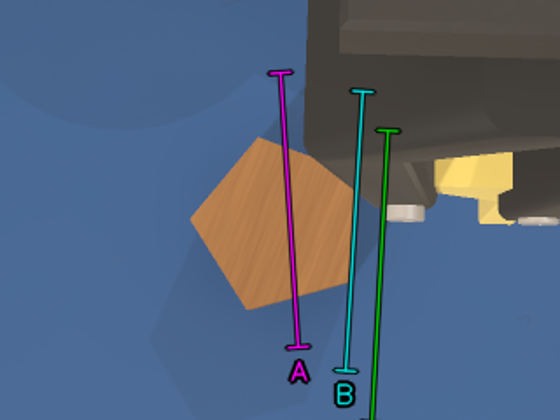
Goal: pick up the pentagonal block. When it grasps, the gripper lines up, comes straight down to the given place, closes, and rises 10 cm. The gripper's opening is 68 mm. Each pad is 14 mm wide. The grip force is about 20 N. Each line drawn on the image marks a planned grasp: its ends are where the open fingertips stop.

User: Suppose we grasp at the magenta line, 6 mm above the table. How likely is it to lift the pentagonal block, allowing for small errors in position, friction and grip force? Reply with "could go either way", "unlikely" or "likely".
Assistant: likely
